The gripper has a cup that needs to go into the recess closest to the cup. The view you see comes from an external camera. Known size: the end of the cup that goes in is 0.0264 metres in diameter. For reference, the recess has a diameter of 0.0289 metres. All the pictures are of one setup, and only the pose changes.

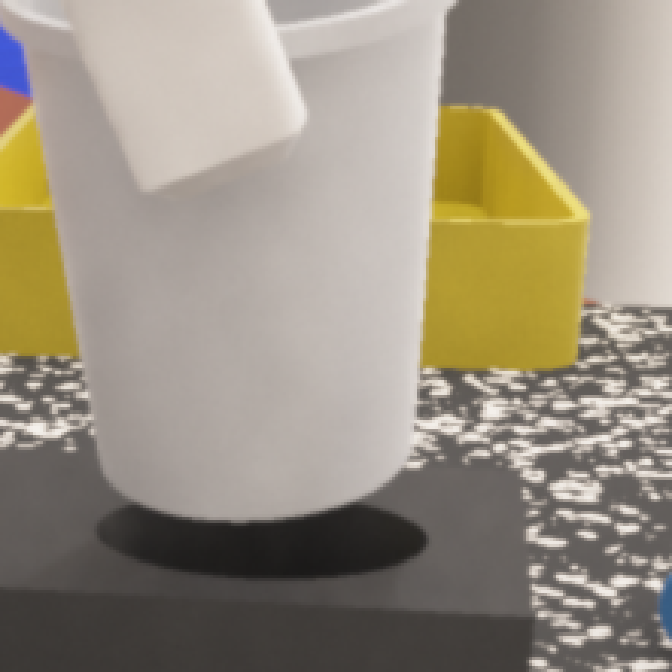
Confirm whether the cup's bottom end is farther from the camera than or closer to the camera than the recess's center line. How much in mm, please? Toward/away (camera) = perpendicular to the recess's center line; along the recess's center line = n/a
3 mm closer

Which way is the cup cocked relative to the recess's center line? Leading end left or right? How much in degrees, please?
4.9 deg right

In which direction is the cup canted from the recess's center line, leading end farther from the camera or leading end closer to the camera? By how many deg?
12.6 deg farther

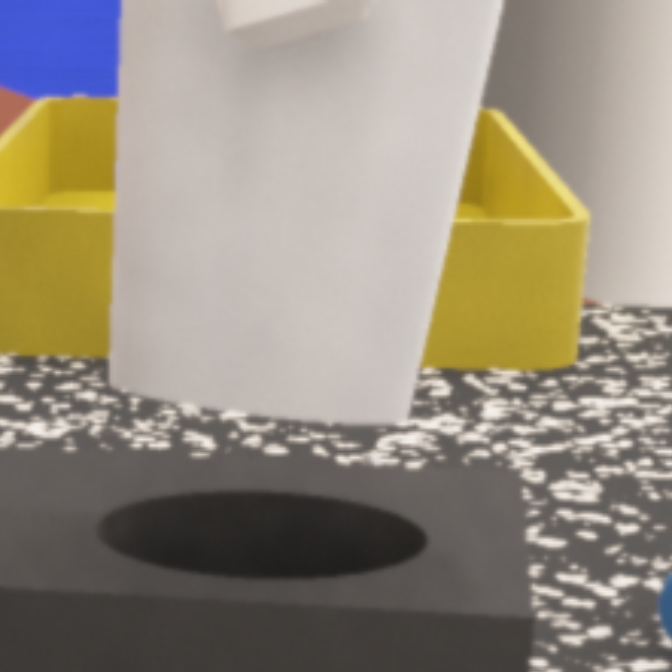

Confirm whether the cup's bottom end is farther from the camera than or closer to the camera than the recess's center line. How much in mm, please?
7 mm farther

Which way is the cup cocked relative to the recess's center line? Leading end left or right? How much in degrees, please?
5.1 deg left

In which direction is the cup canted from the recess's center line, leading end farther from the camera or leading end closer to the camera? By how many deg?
6.6 deg closer

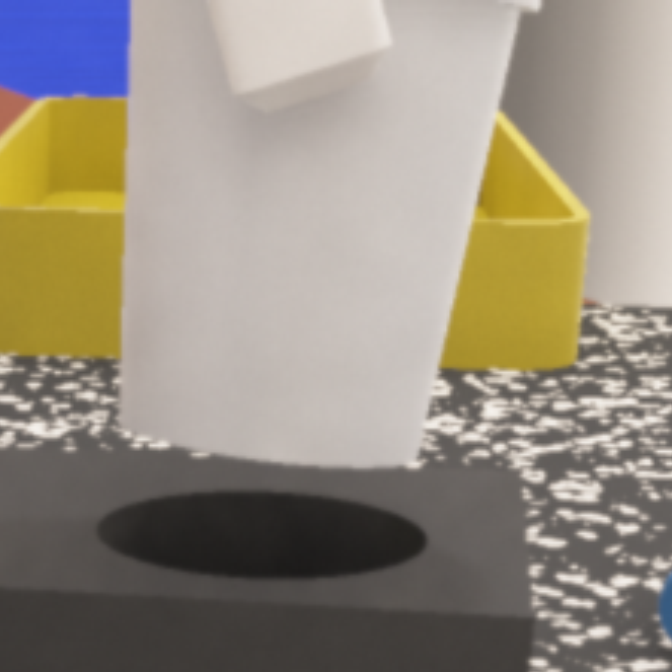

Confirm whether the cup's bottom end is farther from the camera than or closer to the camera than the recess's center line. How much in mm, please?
6 mm farther

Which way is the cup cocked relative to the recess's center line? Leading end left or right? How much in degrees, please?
4.9 deg left

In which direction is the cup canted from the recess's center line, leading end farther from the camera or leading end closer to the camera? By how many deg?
4.9 deg closer
